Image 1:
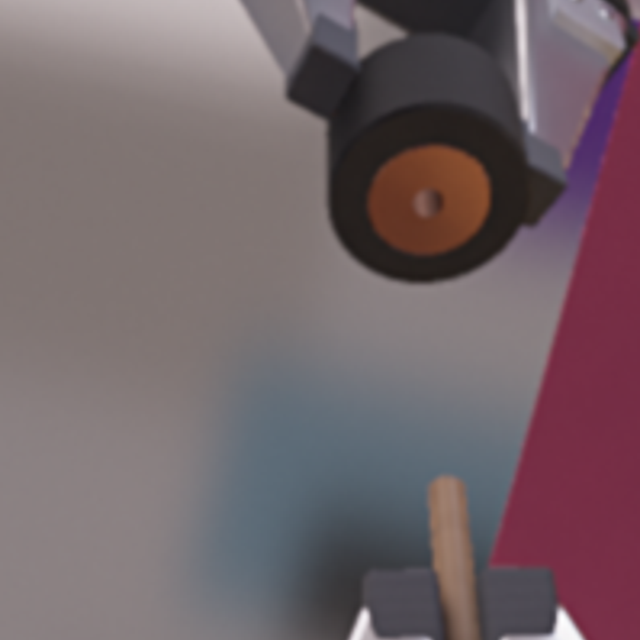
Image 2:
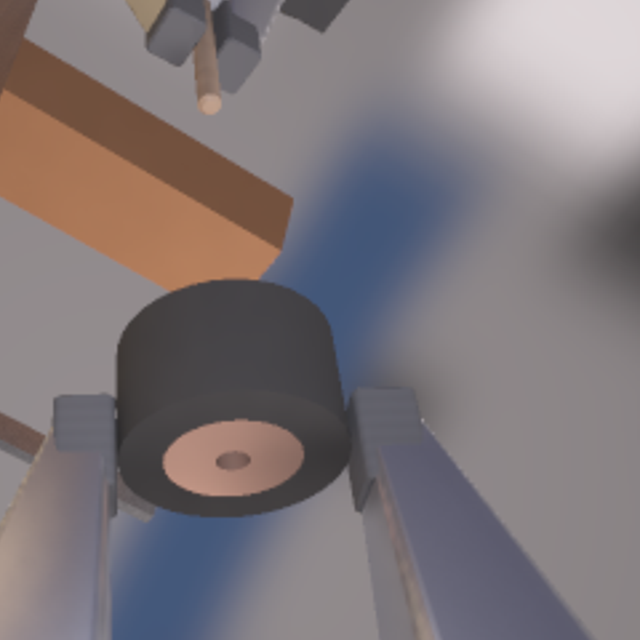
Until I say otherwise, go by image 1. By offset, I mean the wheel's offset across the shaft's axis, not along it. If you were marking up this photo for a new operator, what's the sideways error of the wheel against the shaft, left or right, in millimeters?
Right, 1.5 mm
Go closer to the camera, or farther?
Closer.
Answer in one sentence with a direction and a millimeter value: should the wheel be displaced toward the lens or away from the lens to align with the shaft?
It should be displaced 0.9 mm toward the lens.
